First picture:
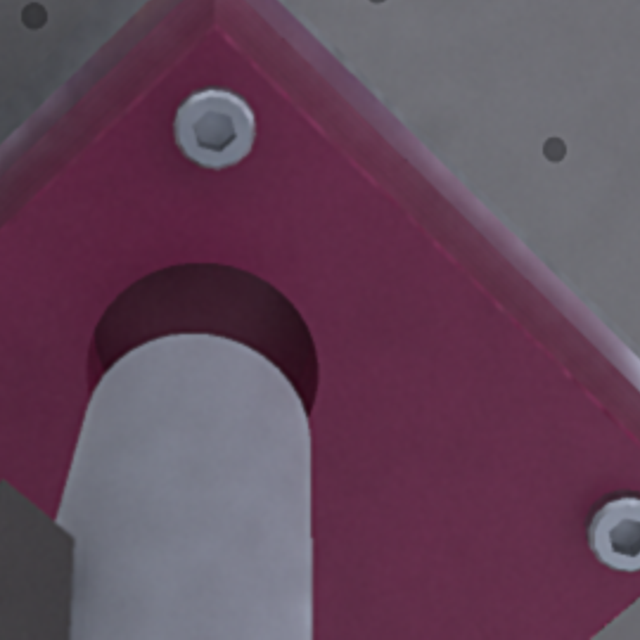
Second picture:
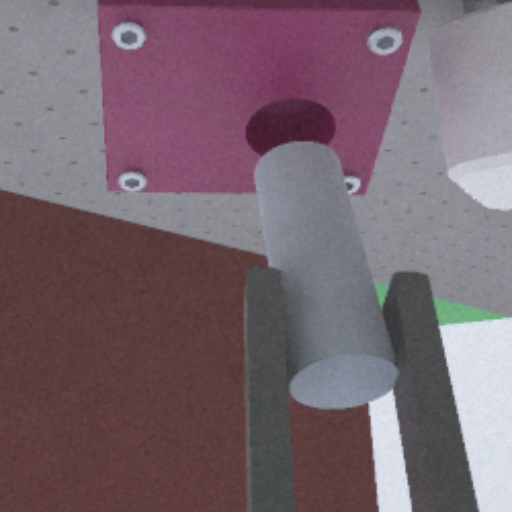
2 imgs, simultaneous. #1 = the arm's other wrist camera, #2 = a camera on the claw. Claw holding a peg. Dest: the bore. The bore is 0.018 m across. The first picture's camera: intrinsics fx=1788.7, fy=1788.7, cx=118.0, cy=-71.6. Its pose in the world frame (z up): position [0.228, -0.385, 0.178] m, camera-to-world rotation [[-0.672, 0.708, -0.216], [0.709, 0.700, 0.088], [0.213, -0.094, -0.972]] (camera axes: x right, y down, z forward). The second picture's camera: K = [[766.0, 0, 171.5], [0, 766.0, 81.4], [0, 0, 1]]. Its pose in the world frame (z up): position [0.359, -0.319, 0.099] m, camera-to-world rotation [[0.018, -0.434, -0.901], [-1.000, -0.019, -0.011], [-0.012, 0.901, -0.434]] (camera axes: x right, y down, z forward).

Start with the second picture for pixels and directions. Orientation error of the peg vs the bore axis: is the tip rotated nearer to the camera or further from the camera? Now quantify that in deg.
further, 1°
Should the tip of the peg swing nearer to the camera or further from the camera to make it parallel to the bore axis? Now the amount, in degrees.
nearer, 1°
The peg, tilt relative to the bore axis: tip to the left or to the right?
left
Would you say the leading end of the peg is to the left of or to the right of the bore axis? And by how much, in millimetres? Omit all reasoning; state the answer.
right, 0.1 mm
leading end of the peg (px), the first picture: (196, 441)
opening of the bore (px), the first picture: (201, 373)
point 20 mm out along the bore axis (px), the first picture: (200, 499)
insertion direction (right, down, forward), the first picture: [0.05, -0.17, 0.98]
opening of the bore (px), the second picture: (290, 131)
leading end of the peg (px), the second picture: (296, 171)
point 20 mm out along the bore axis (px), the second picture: (302, 211)
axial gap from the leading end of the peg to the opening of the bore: 10.9 mm
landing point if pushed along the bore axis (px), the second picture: (290, 129)
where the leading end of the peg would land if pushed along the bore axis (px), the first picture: (197, 377)
